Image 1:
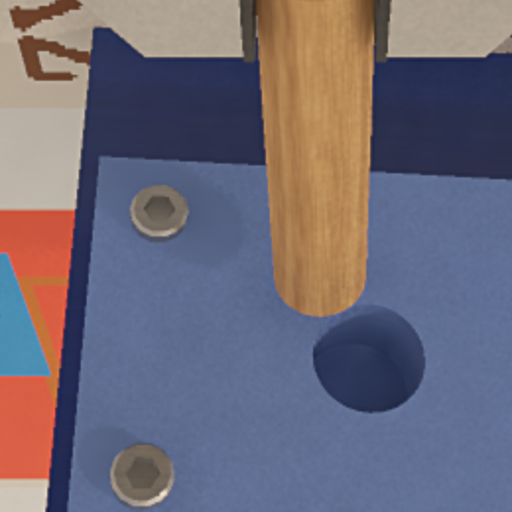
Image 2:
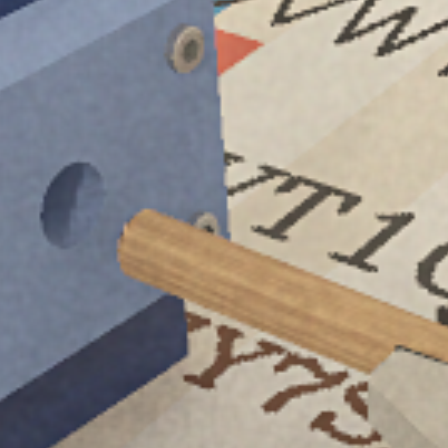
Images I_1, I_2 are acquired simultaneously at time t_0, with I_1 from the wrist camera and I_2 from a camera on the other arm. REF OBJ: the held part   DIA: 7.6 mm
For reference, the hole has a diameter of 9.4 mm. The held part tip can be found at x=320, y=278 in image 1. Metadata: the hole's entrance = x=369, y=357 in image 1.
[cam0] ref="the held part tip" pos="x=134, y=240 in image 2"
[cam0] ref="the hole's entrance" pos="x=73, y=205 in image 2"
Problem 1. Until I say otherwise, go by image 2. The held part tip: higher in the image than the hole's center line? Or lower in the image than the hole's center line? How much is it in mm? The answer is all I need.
lower, 0.7 mm
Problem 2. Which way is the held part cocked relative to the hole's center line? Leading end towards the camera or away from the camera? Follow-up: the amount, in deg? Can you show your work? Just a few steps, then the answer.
If it were straight, the held part would be seen about 51° from end-on
It's seen about 59° from end-on
Its tail end leans 59 - 51 = 8° away from the camera, so its leading end points towards the camera
Answer: towards, 8 degrees
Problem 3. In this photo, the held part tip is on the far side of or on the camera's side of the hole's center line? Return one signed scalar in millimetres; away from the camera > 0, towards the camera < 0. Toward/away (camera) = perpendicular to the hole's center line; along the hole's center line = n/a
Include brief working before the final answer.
Image 2: leading end at x=134, y=240, hole at x=73, y=205
Image 1: leading end at x=320, y=278, hole at x=369, y=357
Let g be the gap along the axis, d the offset away from image 2's camera, and s the offset downward in image 2
s ≈ 0.7 mm
In image 2 it looks 7.4 mm out along the axis: 0.76 g + 0.65 d = 7.4
In image 1 it looks -6.1 mm across the axis (right is positive): -0.94 d + 0.35 s = -6.1
Solving: g = 4.0 mm, d = 6.8 mm
Answer: 6.8
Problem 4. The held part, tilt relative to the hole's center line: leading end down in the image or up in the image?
down
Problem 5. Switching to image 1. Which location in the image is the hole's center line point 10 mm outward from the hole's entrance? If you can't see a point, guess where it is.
x=388, y=309
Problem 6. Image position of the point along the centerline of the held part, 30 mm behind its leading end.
x=316, y=69
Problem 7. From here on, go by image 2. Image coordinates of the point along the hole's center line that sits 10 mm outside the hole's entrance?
x=140, y=236
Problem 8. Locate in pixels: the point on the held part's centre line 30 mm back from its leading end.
x=367, y=335
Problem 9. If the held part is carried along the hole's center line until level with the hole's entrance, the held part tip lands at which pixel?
x=108, y=228
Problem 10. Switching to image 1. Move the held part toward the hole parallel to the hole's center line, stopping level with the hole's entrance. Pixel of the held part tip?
x=314, y=298
